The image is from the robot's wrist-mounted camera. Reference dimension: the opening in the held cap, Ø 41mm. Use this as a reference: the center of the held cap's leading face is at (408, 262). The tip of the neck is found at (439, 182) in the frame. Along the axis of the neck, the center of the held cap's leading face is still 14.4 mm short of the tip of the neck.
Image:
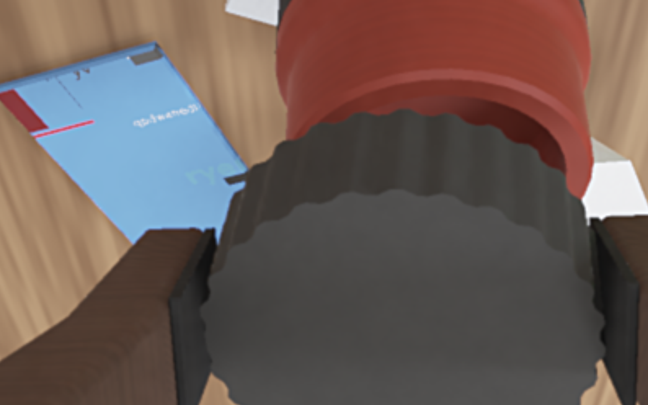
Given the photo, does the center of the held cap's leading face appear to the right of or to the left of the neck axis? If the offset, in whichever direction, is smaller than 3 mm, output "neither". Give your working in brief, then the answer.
Leading end at (408, 262), neck at (439, 182)
Gap along the axis ≈ 14.4 mm
Pushed straight on, it lands at (405, 169)
Its miss has a component of 33.5 px left
Scale that way ≈ 7.8 px/mm
Offset = 33.5 / 7.8 = 4.3 mm
Answer: Left
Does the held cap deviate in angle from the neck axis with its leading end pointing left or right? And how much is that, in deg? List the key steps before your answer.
Leading end at (408, 262)
10 mm back along its center line: (403, 322)
If it were straight, that would be at (410, 334)
The difference has a component of 6.2 px left
At about 8.79 px/mm, that's 6.2 / 8.79 = 0.7 mm
Its tail end leans asin(0.7 / 10) = 4° that way, so its leading end points right
Answer: Right, 4°
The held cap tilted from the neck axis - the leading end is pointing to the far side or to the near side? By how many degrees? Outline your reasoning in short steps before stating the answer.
Leading end at (408, 262)
10 mm back along its center line: (403, 322)
If it were straight, that would be at (410, 334)
The difference has a component of 10.3 px to the near side
At about 4.61 px/mm, that's 10.3 / 4.61 = 2.2 mm
Its tail end leans asin(2.2 / 10) = 13° that way, so its leading end points to the far side
Answer: Far side, 13°
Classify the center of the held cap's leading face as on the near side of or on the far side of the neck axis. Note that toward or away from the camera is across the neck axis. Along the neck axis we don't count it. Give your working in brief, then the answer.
Leading end at (408, 262), neck at (439, 182)
Gap along the axis ≈ 14.4 mm
Pushed straight on, it lands at (405, 169)
Its miss has a component of 14.2 px to the near side
Scale that way ≈ 4.9 px/mm
Offset = 14.2 / 4.9 = 2.9 mm
Answer: Near side
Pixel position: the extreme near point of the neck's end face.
(437, 79)
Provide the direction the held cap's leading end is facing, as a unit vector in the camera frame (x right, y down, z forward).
[0.04, -0.64, 0.77]
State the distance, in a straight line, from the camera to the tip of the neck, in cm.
15.0 cm
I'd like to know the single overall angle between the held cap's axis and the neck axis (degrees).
14°
